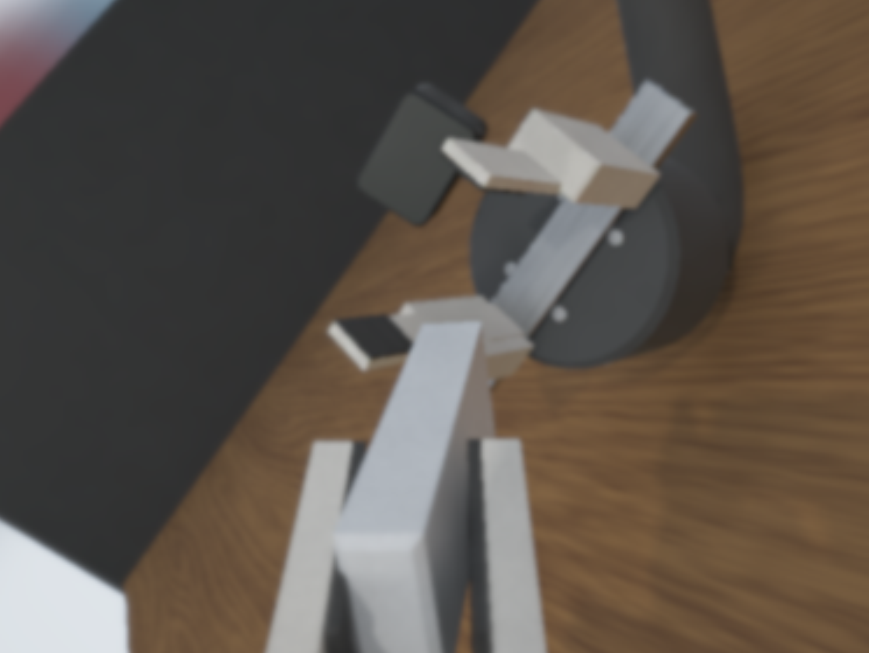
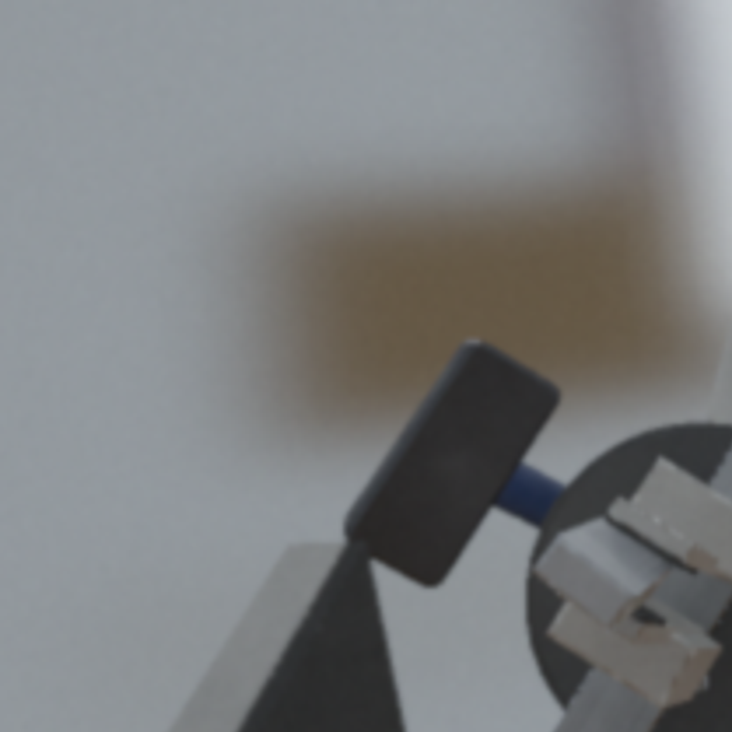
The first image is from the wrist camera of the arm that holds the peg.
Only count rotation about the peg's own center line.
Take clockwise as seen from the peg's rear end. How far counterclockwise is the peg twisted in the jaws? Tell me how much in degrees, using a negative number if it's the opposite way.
6

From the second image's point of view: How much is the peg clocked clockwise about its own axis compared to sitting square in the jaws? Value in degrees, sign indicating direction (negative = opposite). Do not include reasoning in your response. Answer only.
6
